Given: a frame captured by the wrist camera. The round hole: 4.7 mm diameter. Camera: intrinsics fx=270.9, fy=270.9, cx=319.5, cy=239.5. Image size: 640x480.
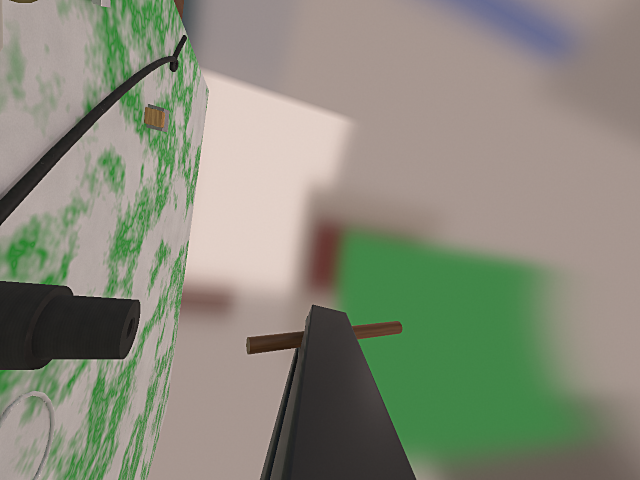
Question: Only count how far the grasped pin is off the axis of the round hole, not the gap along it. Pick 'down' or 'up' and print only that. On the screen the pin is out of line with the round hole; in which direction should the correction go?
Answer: up
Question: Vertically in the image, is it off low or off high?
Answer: Low
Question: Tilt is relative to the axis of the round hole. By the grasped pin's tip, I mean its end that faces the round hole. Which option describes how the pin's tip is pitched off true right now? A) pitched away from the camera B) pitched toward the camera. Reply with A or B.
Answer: B
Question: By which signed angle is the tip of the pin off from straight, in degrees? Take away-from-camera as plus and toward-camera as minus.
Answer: -5.7°
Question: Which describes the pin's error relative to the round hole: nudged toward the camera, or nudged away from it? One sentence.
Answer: It's nudged toward the camera.
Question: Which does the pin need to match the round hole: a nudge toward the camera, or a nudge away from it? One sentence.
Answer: It needs a nudge away from the camera.
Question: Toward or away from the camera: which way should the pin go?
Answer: Away from the camera
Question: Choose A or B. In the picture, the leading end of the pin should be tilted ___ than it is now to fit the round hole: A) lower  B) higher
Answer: B
